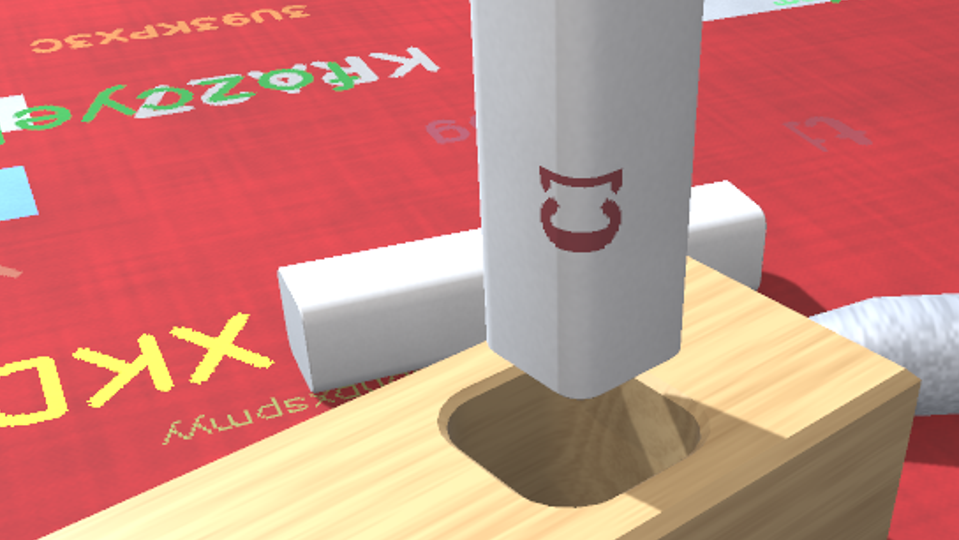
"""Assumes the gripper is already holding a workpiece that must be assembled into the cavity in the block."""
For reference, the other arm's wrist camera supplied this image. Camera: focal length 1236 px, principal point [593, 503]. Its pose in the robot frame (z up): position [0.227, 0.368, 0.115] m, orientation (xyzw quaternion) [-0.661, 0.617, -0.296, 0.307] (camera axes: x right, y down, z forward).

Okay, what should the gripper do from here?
It's lined up and straight, so guide it straight in.
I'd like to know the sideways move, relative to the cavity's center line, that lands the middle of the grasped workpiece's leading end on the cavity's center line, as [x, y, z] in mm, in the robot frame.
[-2.3, 0.9, 0.0]
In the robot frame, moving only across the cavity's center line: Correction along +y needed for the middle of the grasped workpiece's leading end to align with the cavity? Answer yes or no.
Yes
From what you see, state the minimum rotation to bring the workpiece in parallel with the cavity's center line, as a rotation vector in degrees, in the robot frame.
[0, 0, 0]
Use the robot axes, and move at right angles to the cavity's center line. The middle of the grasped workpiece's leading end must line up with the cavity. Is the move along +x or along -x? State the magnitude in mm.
2 mm -x
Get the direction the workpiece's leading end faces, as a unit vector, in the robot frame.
[0.00, 0.00, -1.00]
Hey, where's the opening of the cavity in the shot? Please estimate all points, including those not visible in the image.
[573, 420]
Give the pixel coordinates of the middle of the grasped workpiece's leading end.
[583, 345]
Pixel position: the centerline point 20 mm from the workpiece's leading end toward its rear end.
[585, 173]
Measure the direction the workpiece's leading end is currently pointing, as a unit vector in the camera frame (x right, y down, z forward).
[-0.01, 0.77, 0.64]
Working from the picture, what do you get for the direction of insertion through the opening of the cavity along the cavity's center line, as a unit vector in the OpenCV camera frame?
[-0.01, 0.77, 0.64]
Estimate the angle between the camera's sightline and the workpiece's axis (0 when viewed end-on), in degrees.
58
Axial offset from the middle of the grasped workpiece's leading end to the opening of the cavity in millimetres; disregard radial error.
8 mm
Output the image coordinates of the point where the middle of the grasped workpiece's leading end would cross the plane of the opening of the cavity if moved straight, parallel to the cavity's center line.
[583, 409]
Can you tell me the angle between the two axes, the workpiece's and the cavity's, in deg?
0
